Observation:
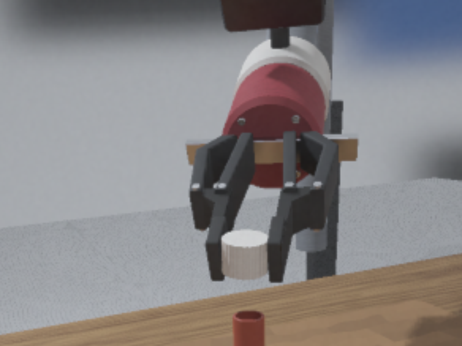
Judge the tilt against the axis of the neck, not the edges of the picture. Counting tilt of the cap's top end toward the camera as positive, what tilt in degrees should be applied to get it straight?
-8°
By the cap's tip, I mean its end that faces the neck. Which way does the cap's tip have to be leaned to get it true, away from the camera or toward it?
Toward
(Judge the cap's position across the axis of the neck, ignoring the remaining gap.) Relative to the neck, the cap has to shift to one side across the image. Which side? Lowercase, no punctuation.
right
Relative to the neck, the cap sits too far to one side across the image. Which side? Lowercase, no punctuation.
left
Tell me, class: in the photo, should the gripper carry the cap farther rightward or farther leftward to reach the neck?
It should carry it farther rightward.
